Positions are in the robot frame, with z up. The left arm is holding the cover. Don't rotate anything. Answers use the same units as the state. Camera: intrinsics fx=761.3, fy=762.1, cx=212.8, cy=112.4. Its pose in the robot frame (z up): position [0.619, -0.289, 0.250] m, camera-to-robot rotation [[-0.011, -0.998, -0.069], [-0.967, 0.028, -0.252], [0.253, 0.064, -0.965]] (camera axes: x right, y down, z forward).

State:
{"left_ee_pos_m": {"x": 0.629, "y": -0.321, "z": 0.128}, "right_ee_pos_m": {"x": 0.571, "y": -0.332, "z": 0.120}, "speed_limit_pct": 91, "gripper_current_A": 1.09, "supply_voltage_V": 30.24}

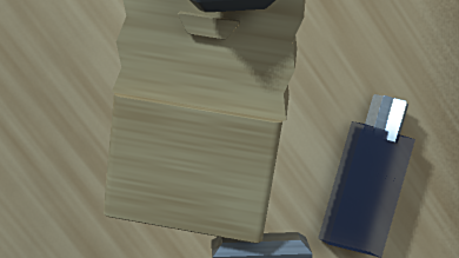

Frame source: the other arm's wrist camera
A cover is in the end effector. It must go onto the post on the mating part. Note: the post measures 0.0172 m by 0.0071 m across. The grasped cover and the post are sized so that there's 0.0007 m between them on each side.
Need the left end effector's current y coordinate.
-0.321 m

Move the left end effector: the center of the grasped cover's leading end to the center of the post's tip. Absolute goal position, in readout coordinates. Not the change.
{"x": 0.624, "y": -0.332, "z": 0.135}

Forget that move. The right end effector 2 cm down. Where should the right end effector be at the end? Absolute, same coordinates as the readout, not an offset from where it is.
{"x": 0.571, "y": -0.332, "z": 0.100}
